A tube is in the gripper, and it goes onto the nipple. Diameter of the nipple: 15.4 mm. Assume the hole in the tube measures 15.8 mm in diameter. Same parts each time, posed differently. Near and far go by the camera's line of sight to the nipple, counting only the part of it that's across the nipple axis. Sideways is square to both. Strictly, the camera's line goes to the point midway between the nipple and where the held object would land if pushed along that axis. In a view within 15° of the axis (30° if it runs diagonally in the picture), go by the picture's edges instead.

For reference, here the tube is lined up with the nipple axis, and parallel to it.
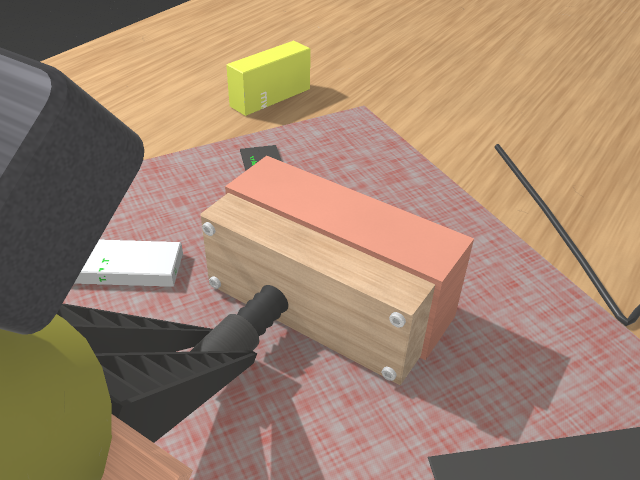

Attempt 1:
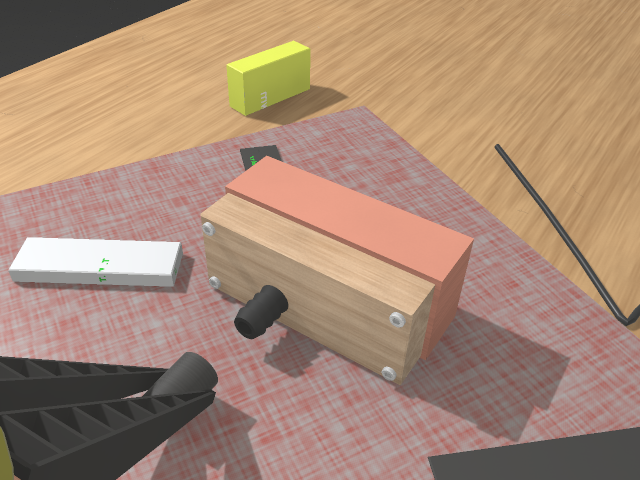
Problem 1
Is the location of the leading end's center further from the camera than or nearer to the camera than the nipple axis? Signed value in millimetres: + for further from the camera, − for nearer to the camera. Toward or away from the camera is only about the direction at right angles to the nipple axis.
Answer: 3.6
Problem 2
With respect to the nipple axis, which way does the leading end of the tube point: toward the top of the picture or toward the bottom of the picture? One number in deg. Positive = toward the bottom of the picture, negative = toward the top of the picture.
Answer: -2

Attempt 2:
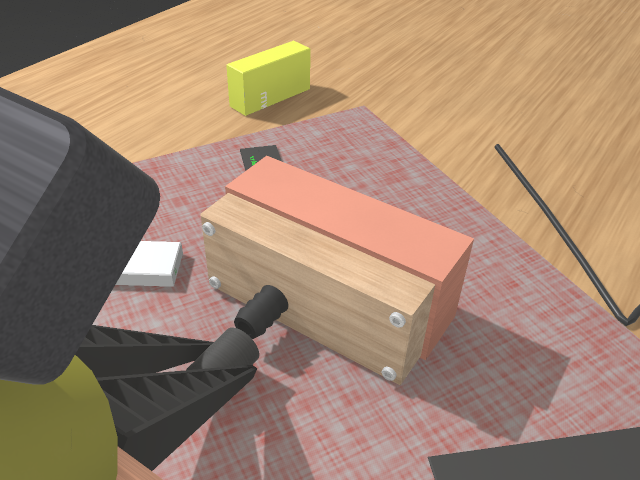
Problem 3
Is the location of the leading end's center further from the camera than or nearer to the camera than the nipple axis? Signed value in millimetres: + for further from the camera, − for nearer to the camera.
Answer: 1.3
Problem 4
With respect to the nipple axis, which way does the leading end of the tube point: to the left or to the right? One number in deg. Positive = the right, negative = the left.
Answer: 0

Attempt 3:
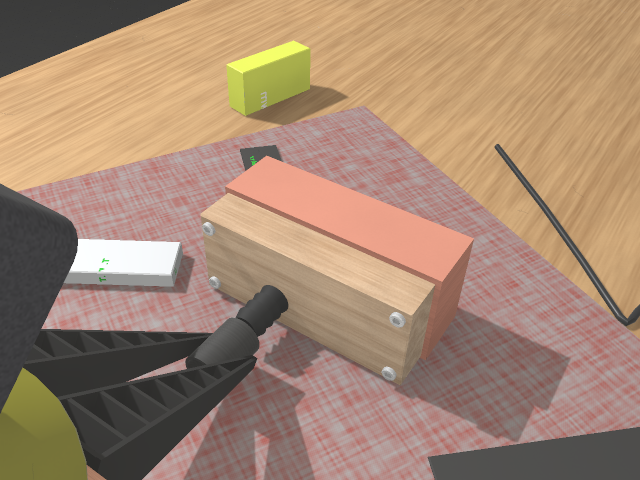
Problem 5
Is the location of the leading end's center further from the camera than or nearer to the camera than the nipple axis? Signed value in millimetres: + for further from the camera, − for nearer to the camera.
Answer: -2.3
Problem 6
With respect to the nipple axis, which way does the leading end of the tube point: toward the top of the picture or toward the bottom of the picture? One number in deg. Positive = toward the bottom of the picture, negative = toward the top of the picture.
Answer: 0
